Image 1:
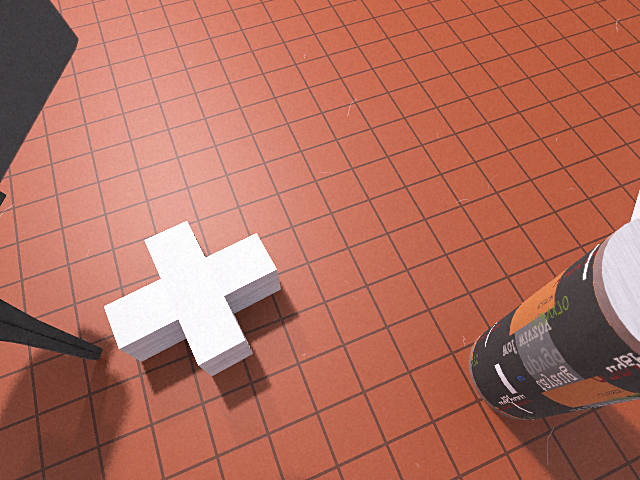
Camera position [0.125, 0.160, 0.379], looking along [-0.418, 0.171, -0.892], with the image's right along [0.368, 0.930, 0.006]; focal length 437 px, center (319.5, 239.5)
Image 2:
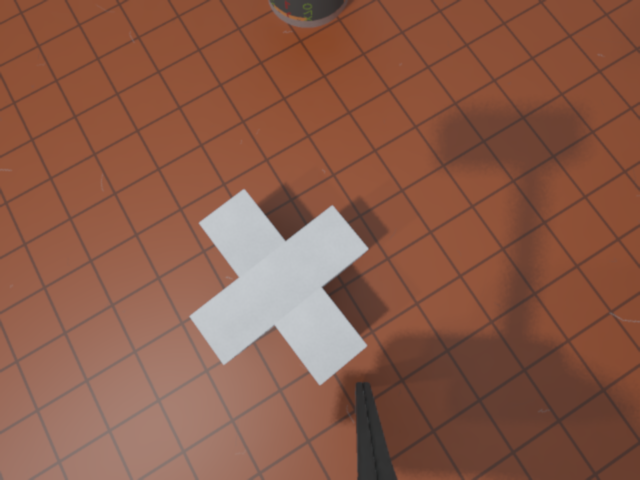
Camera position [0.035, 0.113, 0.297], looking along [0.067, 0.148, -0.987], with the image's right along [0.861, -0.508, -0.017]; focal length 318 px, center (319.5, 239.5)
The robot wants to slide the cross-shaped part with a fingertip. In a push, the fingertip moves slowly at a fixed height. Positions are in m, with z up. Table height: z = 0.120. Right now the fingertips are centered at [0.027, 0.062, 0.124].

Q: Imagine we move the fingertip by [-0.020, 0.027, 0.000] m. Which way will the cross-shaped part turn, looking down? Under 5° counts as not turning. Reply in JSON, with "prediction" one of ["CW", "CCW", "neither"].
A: {"prediction": "CW"}

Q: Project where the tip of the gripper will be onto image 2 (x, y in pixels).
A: [302, 359]

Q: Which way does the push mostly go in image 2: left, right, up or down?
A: left
